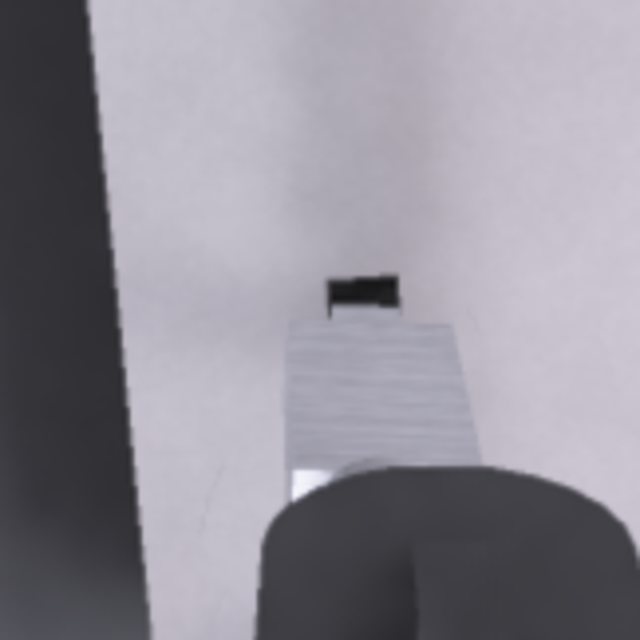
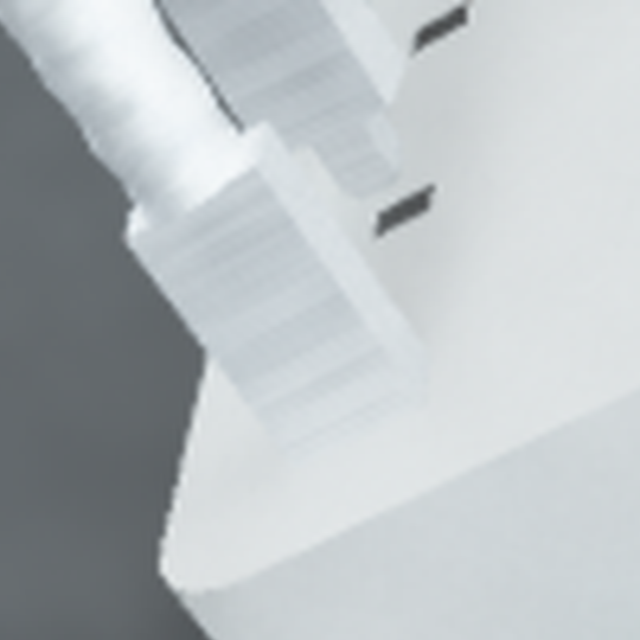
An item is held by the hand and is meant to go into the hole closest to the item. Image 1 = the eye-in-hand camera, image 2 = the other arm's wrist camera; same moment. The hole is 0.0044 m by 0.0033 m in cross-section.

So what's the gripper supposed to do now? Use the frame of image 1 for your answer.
Twist the item 7.5° counterclockwise, as seen from its tail end. Then slide it straight in.
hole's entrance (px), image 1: (363, 302)
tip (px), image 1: (362, 322)
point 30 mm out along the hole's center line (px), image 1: (379, 541)
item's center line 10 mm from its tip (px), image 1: (371, 392)
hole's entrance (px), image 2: (404, 210)
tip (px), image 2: (381, 182)
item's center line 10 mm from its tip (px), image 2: (303, 62)
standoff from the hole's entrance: 2.6 mm
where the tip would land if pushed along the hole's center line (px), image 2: (402, 213)
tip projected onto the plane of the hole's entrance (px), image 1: (361, 305)
